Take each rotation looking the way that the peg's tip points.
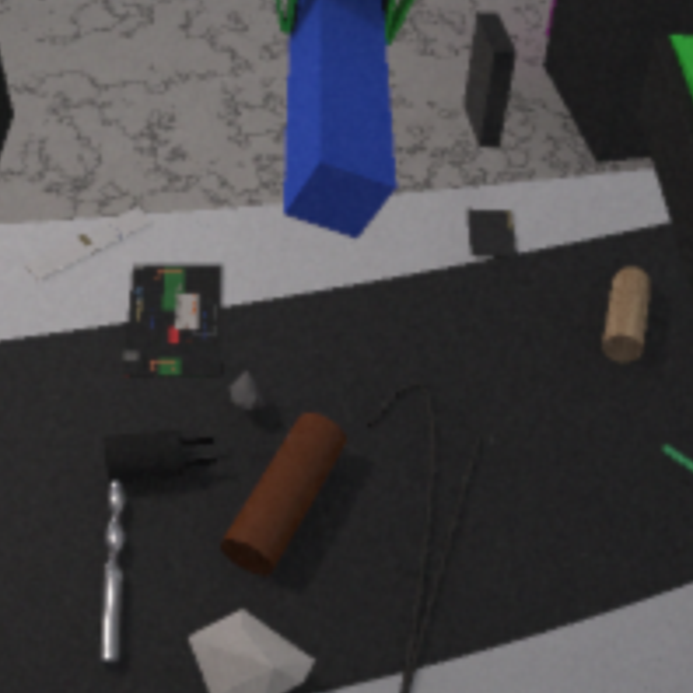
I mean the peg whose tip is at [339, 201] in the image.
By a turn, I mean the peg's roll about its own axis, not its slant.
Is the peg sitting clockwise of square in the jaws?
no
